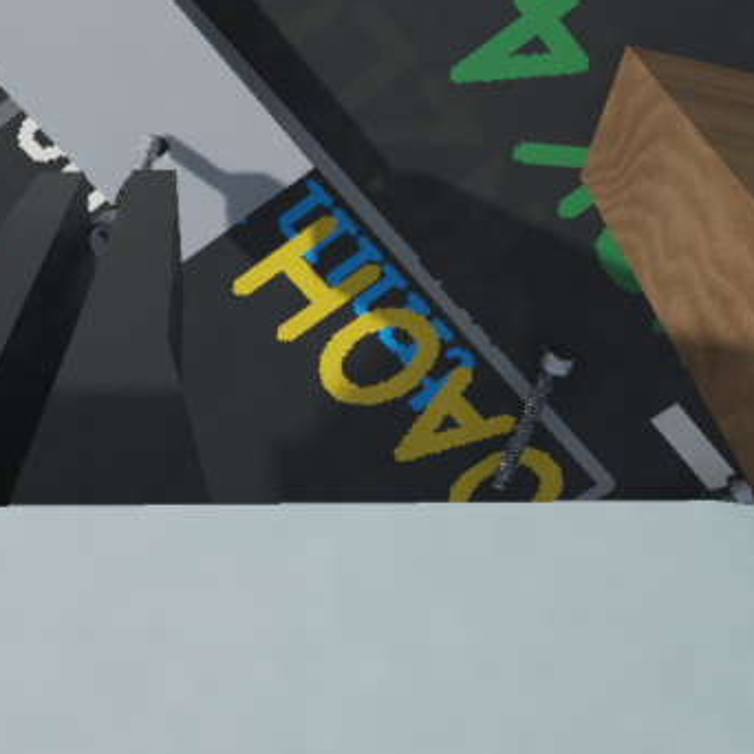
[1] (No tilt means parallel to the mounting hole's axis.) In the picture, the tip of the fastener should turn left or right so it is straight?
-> left

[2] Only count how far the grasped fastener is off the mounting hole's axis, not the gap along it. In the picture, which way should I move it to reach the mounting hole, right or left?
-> right

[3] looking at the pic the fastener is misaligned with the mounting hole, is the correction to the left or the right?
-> to the right

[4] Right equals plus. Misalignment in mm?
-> -1.1 mm

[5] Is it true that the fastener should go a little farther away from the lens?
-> Yes

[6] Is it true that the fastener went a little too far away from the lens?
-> No

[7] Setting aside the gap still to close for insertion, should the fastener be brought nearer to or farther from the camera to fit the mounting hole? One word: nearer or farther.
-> farther
